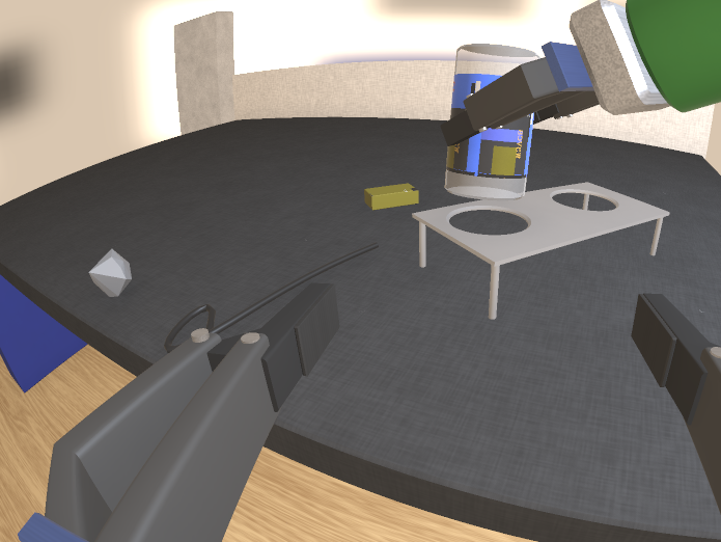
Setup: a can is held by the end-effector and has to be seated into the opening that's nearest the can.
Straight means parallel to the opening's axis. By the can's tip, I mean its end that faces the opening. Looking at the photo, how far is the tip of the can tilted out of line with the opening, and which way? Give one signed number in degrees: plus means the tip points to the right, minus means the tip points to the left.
-3°
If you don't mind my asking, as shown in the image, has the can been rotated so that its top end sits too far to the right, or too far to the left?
Its top end sits 3° too far to the right.
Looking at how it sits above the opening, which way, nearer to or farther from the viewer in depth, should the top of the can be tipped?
Toward the viewer
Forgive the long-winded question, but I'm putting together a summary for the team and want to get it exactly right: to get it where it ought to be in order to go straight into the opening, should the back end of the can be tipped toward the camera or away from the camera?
Toward
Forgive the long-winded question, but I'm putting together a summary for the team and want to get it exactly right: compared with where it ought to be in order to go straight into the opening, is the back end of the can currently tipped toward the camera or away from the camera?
Away
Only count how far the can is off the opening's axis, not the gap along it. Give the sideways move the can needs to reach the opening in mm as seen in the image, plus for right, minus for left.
+4 mm
